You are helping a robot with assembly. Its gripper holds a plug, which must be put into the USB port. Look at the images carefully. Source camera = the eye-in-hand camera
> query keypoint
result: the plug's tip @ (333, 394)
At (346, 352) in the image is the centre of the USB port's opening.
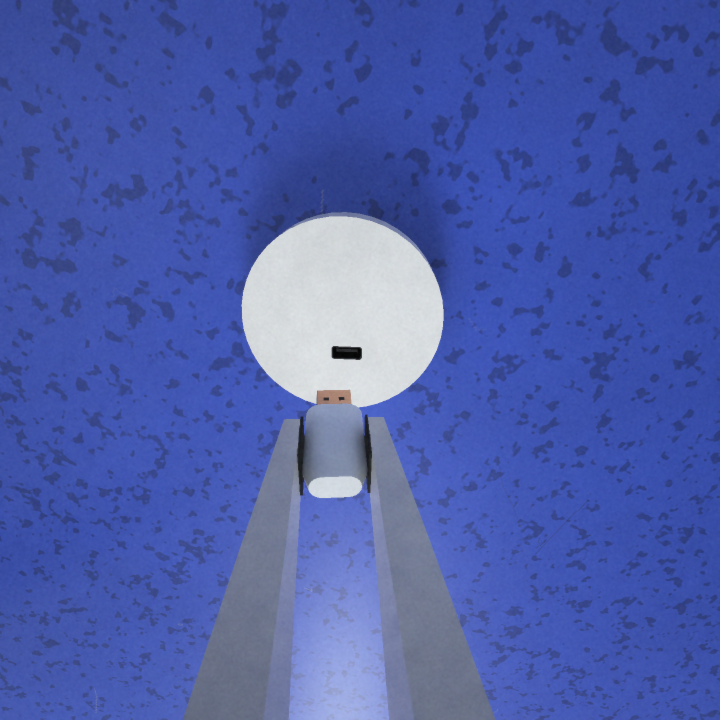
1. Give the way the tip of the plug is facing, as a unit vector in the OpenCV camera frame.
[-0.07, -0.51, 0.86]
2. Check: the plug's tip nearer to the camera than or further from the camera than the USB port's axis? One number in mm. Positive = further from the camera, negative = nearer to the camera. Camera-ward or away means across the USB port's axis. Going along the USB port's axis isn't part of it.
-2.9
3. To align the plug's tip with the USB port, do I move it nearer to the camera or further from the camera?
further
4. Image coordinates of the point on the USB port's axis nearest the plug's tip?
(338, 402)
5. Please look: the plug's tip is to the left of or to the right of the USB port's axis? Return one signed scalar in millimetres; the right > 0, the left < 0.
-2.1
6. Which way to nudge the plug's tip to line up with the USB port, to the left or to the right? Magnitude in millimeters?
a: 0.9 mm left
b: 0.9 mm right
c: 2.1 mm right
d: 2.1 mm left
c
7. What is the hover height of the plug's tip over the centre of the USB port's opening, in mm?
44.9 mm
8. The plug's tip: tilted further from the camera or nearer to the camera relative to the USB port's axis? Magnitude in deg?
nearer, 5 degrees
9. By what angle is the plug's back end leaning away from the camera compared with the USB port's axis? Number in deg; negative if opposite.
5
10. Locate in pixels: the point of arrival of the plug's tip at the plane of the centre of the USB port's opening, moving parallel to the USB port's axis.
(343, 346)
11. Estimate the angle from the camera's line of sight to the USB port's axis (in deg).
24 degrees
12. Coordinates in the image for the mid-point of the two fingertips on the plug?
(334, 435)
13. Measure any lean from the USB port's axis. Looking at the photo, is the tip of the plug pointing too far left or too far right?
It's pointing too far left.
